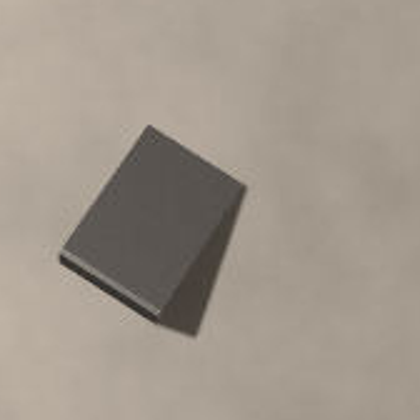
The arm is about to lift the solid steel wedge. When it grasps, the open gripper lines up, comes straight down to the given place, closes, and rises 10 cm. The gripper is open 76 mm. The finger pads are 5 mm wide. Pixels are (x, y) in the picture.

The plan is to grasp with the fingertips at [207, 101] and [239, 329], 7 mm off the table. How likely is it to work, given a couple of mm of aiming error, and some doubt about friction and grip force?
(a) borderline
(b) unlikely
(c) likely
b
